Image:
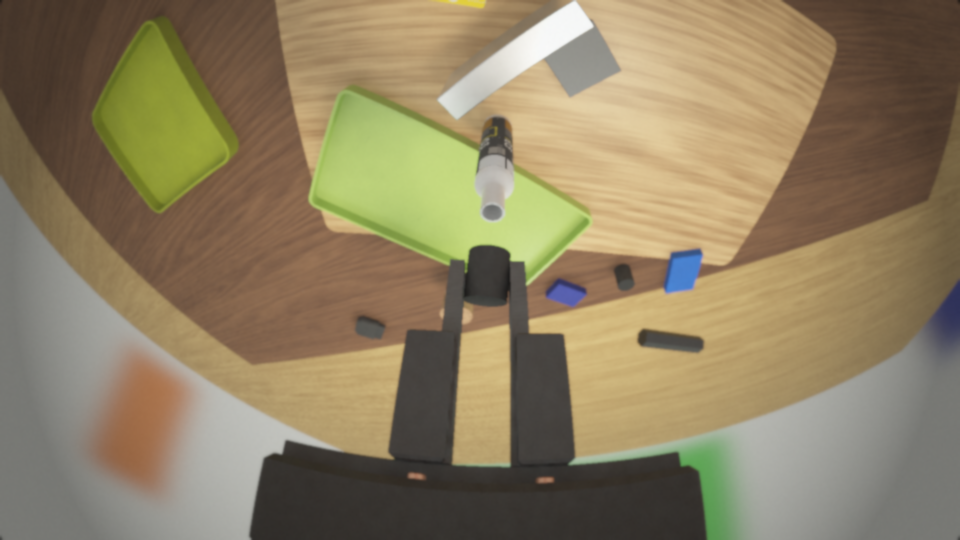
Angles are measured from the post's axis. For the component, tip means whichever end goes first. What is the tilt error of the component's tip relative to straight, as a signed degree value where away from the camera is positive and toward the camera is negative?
-23°
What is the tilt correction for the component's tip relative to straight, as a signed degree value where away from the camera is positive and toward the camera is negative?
+23°
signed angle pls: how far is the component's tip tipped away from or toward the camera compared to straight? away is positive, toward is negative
-23°
